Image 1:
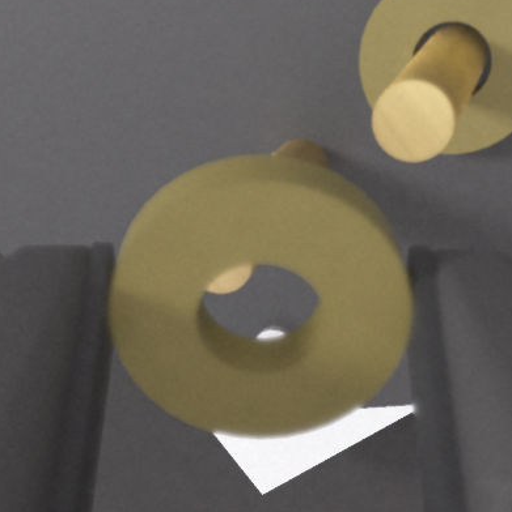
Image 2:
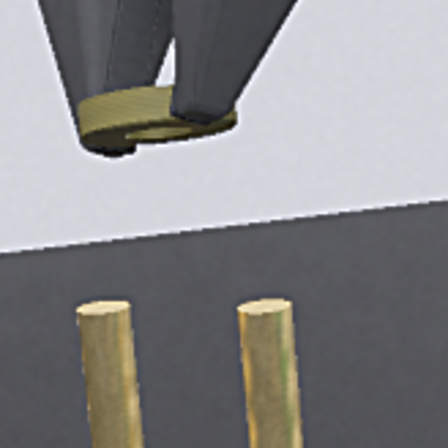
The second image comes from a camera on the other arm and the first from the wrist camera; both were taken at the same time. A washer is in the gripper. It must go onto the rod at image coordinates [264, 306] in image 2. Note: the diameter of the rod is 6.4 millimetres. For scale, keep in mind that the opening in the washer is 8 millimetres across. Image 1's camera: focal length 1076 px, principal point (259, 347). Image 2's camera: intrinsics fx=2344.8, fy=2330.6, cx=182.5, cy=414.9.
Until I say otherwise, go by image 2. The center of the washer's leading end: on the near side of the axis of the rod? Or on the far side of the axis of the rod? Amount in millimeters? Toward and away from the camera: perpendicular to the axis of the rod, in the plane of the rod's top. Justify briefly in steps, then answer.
Image 2: leading end at (159, 133), rod at (264, 306)
Image 1: leading end at (260, 287), rod at (216, 259)
Let g be the gap along the axis, d the offset away from image 2's camera, and s the offset to the right in image 2
s ≈ -10.5 mm
In image 2 it looks 21.7 mm out along the axis: 0.97 g + 0.23 d = 21.7
In image 1 it looks 3.4 mm across the axis (right is positive): 0.98 d + 0.18 s = 3.4
Solving: g = 21.1 mm, d = 5.4 mm
=> far side, 5.4 mm

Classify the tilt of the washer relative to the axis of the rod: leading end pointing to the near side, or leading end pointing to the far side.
near side
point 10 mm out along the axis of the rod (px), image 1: (178, 300)
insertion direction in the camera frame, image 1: [0.27, -0.40, 0.87]
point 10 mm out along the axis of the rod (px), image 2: (257, 224)
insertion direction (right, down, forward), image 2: [0.09, 0.96, 0.27]
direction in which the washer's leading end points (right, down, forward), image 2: [0.10, 0.99, -0.03]
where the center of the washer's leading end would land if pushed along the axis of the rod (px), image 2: (176, 304)
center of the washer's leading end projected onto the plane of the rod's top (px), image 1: (328, 196)
